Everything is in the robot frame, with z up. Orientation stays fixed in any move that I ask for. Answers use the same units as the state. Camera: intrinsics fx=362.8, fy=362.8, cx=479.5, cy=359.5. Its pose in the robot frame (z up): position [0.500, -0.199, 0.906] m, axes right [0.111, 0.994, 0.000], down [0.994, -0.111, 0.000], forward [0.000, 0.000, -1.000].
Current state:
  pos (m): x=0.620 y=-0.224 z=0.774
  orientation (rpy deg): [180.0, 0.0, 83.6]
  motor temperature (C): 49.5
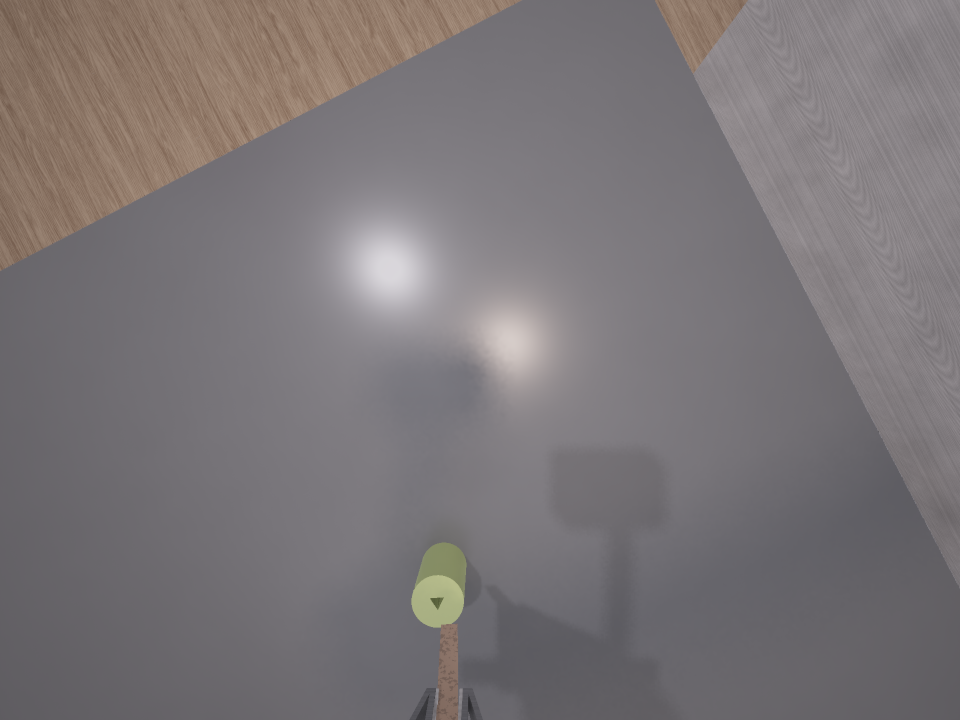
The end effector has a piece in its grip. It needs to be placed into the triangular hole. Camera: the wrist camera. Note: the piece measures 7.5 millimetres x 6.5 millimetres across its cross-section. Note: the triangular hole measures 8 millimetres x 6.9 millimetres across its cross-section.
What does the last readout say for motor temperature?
49.5 C
